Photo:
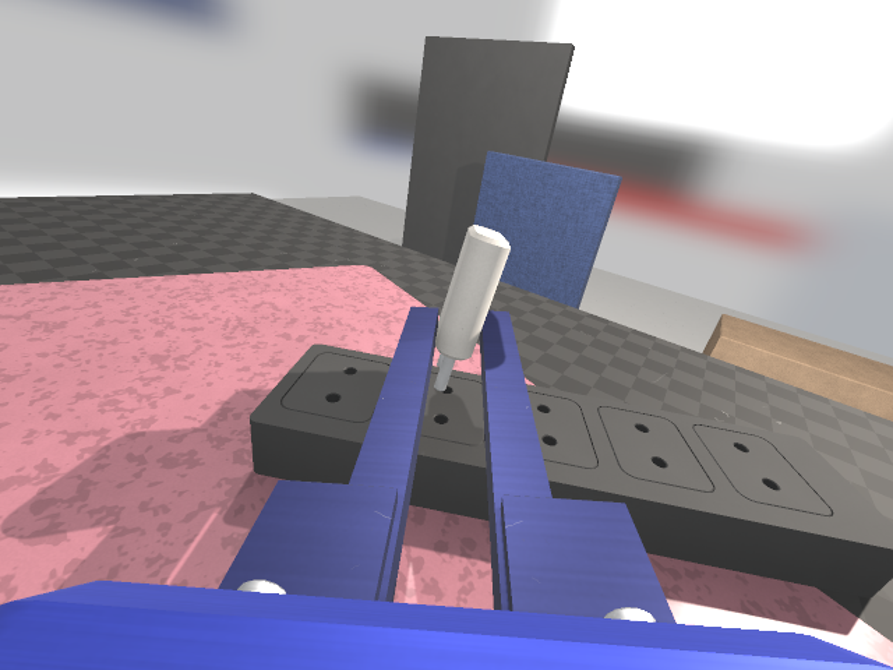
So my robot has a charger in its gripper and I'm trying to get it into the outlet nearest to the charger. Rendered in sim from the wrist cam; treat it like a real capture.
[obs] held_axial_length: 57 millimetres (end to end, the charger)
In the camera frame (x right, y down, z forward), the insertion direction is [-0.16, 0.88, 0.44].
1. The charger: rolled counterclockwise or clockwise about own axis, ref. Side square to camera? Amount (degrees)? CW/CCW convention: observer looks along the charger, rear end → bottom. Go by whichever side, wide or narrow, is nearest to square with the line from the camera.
counterclockwise, 6°

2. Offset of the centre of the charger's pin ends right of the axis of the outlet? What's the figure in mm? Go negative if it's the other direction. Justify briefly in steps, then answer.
Bottom at (440, 377), outlet at (443, 403)
Gap along the axis ≈ 7.3 mm
Pushed straight in, it lands at (437, 392)
Its miss has a component of 7.8 px left
Scale that way ≈ 2.57 px/mm
Offset = 7.8 / 2.57 = 3.0 mm
=> -3.0

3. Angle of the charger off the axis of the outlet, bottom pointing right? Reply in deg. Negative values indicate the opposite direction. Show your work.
Bottom at (440, 377)
50 mm back along its center line: (482, 253)
If it were straight, that would be at (463, 251)
The difference has a component of 19.3 px right
At about 2.95 px/mm, that's 19.3 / 2.95 = 6.5 mm
Its rear end leans asin(6.5 / 50) = 7° that way, so its bottom points left
=> -7

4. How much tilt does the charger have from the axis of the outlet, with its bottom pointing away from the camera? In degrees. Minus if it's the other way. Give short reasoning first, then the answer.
If it were straight, the charger would be seen about 58° from end-on
It's seen about 64° from end-on
Its rear end leans 64 - 58 = 6° away from the camera, so its bottom points toward the camera
=> -6

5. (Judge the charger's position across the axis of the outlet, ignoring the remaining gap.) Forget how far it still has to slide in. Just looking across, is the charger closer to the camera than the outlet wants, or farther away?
farther away

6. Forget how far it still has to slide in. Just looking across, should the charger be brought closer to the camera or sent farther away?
closer
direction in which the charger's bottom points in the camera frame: [-0.30, 0.89, 0.34]
